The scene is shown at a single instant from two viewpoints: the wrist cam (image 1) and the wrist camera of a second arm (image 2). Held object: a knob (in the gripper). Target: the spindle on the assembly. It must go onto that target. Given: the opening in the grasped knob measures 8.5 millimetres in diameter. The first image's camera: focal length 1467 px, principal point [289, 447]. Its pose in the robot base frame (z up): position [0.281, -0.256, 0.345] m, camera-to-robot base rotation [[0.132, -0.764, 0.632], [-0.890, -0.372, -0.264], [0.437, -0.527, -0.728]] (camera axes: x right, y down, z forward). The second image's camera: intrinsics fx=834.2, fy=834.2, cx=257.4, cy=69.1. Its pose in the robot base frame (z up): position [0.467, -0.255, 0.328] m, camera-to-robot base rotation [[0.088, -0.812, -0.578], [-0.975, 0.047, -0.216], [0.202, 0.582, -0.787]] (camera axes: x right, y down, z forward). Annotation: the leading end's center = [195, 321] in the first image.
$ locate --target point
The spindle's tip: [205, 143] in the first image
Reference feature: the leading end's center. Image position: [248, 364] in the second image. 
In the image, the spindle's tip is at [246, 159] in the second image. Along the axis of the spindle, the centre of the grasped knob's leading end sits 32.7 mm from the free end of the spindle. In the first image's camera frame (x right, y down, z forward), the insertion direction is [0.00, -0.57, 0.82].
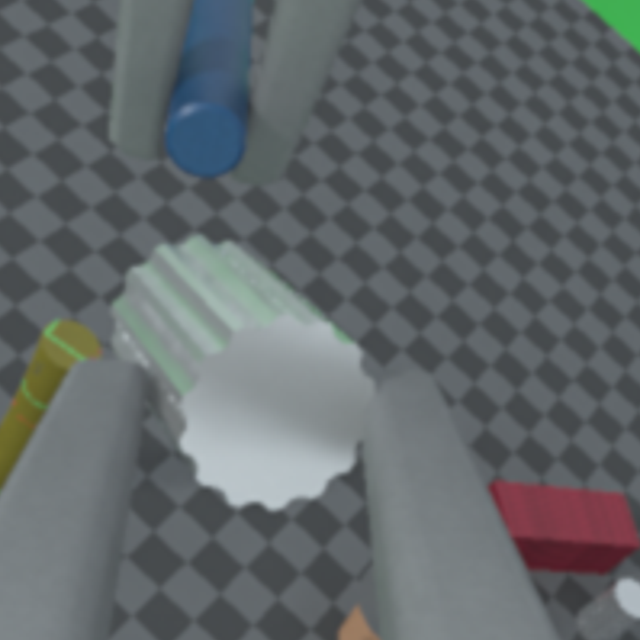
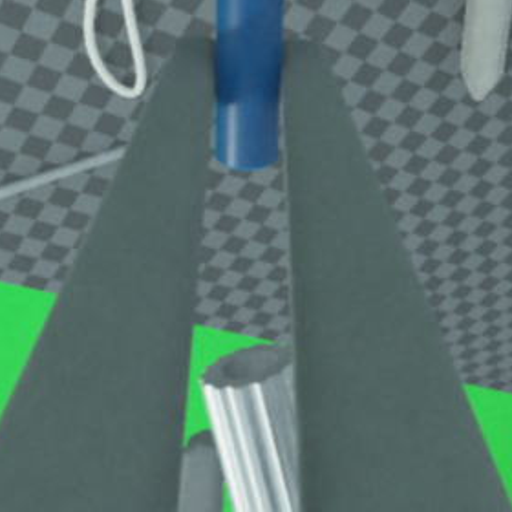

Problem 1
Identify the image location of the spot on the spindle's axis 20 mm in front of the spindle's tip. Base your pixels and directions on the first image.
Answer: [195, 233]

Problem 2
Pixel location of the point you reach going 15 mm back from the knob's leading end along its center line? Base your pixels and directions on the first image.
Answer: [250, 383]

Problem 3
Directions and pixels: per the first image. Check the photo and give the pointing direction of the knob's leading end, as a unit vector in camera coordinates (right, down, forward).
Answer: [-0.33, -0.38, 0.87]

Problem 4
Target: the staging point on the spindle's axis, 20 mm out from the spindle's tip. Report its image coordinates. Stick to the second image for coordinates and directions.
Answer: [243, 293]

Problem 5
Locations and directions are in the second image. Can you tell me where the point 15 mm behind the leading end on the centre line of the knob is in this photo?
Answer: [274, 464]

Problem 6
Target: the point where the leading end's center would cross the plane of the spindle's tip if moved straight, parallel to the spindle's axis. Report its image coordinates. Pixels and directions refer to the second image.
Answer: [253, 154]

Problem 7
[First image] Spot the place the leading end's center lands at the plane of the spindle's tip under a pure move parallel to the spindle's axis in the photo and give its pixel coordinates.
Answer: [211, 159]

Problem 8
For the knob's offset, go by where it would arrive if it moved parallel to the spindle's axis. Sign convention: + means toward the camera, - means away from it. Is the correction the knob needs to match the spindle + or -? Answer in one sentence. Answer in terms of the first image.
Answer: The correction is +.

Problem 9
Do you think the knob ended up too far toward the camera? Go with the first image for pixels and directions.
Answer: No

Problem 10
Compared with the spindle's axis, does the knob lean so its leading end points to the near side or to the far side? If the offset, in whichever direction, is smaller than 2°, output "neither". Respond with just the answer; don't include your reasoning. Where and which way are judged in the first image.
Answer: far side

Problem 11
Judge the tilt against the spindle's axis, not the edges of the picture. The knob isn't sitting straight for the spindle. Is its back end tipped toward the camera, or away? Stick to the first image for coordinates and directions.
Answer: Toward

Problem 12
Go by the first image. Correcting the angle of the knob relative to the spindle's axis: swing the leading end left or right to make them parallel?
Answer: right

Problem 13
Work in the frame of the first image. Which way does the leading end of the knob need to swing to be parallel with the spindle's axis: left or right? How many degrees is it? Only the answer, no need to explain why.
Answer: 17° right

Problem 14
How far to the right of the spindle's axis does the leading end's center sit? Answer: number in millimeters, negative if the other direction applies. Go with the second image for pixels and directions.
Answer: 0.9

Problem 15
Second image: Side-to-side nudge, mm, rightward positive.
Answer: -0.9 mm
